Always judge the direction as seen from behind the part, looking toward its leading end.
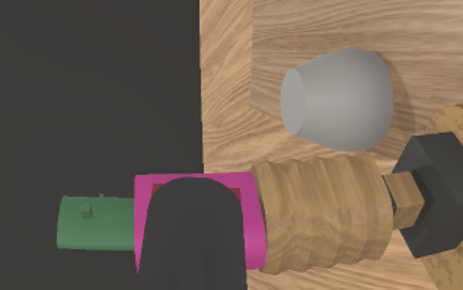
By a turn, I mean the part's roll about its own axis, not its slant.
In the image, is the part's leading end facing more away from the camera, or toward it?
away
